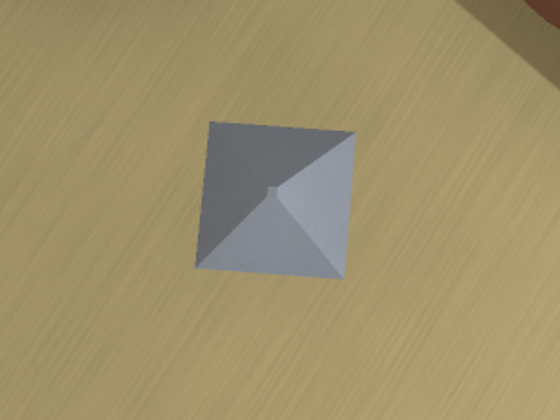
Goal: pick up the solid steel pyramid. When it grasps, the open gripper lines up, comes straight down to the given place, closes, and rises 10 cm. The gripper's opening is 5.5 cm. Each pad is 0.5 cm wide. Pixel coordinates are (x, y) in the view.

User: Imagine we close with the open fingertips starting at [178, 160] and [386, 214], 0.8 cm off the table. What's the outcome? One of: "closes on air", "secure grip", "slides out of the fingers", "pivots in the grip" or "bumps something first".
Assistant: slides out of the fingers
